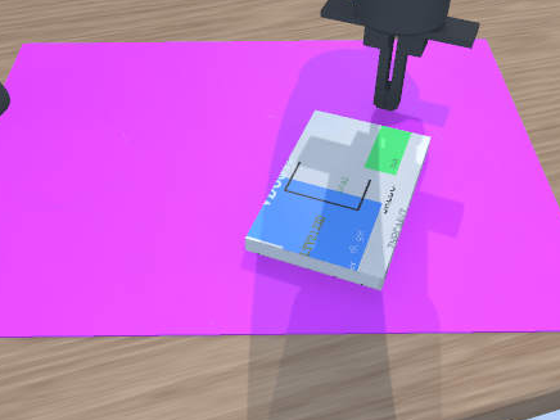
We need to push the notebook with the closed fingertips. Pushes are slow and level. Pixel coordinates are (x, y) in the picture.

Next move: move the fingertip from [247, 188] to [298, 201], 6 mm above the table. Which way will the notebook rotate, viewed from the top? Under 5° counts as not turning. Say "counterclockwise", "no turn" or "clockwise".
counterclockwise
